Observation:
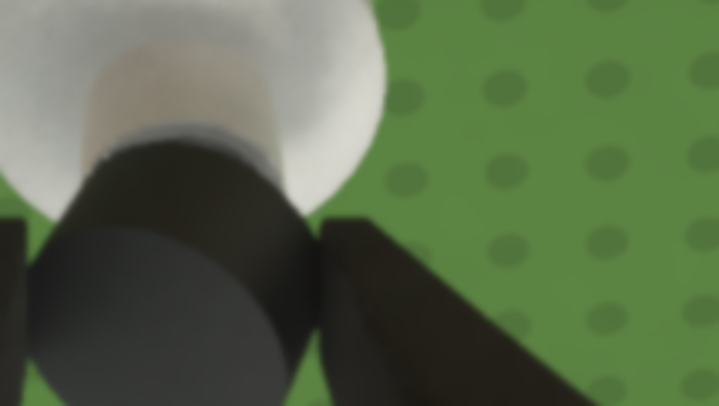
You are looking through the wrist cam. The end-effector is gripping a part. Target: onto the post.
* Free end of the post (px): [183, 206]
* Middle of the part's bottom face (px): [197, 253]
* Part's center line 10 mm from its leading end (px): [163, 319]
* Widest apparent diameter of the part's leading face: 273 px
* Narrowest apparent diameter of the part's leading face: 199 px
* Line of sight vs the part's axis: 43.6°
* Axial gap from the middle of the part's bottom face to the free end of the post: 10 mm
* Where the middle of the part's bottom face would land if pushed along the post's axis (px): [194, 189]
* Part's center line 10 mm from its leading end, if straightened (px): [202, 324]
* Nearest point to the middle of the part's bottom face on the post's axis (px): [187, 270]
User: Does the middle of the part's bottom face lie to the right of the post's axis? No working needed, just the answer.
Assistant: Yes
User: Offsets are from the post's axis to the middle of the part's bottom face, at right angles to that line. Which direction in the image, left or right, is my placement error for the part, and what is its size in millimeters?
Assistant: Right, 1 mm
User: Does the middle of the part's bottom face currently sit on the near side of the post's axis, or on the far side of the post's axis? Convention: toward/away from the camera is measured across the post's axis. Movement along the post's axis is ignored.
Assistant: Near side
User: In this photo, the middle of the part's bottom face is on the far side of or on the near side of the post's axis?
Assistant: Near side
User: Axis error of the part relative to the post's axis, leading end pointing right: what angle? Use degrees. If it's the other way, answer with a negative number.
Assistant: 21.6
